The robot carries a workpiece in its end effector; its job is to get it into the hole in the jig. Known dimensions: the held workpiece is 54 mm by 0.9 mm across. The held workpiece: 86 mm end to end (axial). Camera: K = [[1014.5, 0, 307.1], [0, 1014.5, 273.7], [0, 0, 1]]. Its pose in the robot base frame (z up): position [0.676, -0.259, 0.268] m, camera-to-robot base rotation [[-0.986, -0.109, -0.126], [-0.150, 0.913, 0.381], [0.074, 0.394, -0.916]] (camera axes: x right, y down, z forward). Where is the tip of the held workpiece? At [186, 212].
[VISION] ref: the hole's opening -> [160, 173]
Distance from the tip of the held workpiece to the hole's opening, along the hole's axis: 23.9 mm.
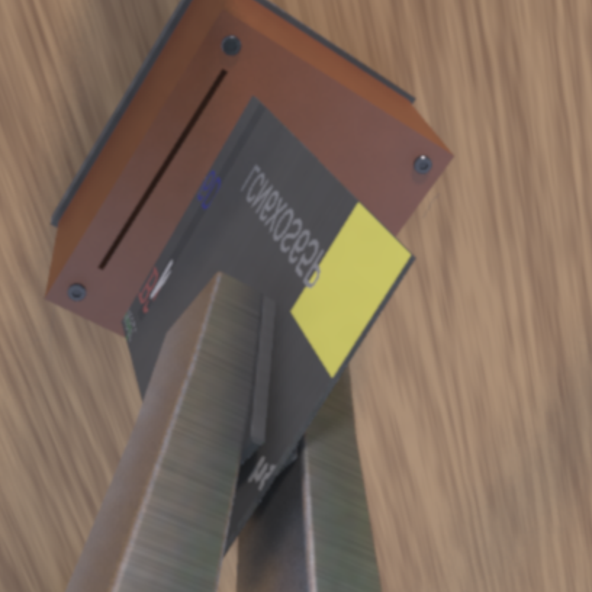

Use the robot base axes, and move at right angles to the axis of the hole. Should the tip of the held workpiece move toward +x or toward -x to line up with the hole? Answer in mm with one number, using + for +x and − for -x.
4.8
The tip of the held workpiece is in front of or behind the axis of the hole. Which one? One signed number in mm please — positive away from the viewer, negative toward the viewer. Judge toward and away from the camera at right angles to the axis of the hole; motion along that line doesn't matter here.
-0.1
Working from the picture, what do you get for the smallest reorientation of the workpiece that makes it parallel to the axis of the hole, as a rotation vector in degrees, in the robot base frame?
[-4, 7, -1]
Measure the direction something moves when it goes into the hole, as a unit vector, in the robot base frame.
[0.08, -0.04, -1.00]
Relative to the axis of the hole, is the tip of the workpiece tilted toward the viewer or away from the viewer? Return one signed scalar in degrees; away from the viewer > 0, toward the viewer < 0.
2
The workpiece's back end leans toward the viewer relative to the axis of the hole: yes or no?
Yes
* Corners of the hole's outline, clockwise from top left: [220, 71], [226, 75], [104, 267], [99, 264]
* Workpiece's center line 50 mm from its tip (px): [239, 315]
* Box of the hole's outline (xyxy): [99, 71, 226, 267]
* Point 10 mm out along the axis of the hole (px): [161, 189]
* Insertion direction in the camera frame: [-0.15, -0.43, 0.89]
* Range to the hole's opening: 22.9 cm
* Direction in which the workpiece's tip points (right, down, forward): [-0.27, -0.38, 0.88]
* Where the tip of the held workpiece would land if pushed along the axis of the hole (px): [182, 171]
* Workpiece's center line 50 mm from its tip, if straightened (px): [199, 332]
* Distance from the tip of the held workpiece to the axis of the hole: 4.9 mm
